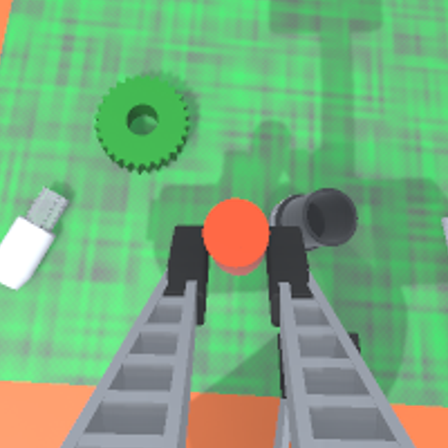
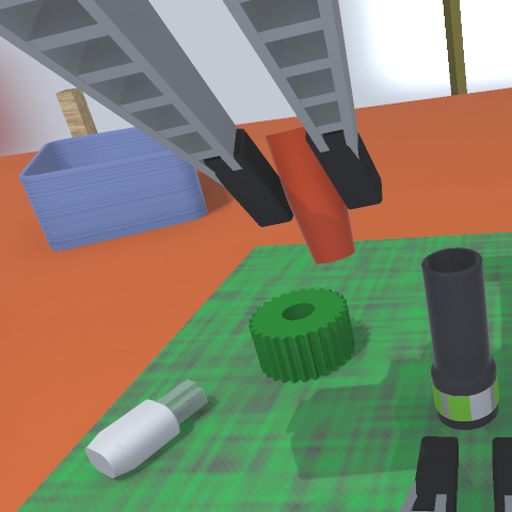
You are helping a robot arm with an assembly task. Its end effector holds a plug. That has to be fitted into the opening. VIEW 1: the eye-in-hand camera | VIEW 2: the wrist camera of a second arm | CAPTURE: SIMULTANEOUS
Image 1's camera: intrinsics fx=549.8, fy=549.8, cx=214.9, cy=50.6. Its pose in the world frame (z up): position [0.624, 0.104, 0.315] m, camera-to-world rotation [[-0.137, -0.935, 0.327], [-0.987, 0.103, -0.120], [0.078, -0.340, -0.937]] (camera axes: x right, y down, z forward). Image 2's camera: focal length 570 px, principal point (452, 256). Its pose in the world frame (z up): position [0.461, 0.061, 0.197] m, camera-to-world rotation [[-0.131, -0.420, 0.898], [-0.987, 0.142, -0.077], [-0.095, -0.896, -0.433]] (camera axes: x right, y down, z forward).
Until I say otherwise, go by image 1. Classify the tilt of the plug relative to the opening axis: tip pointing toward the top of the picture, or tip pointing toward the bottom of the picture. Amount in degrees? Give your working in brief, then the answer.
Tip at (239, 255)
30 mm back along its center line: (236, 237)
If it were straight, that would be at (252, 256)
The difference has a component of 18.3 px toward the top of the picture
At about 3.86 px/mm, that's 18.3 / 3.86 = 4.7 mm
Its tail end leans asin(4.7 / 30) = 9° that way, so its tip points toward the bottom of the picture
So: down, 9°

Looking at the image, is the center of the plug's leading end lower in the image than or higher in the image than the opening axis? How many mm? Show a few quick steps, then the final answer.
Tip at (239, 255), opening at (330, 216)
Gap along the axis ≈ 10.9 mm
Pushed straight in, it lands at (235, 254)
Its miss has a component of 38.6 px toward the bottom of the picture
Scale that way ≈ 3.02 px/mm
Offset = 38.6 / 3.02 = 12.8 mm
So: lower, 12.8 mm

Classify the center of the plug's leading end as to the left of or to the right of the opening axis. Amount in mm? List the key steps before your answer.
Tip at (239, 255), opening at (330, 216)
Gap along the axis ≈ 10.9 mm
Pushed straight in, it lands at (235, 254)
Its miss has a component of 96.5 px to the left
Scale that way ≈ 2.83 px/mm
Offset = 96.5 / 2.83 = 34.1 mm
So: left, 34.1 mm
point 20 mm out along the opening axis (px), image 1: (347, 213)
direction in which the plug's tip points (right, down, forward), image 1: [0.06, 0.48, 0.87]
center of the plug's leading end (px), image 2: (335, 256)
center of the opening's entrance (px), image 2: (451, 260)
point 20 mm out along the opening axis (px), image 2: (445, 202)
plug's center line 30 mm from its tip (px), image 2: (305, 158)
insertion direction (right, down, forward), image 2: [0.09, 0.90, 0.43]
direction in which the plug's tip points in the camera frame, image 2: [0.23, 0.93, 0.27]
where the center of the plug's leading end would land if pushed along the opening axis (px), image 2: (341, 287)
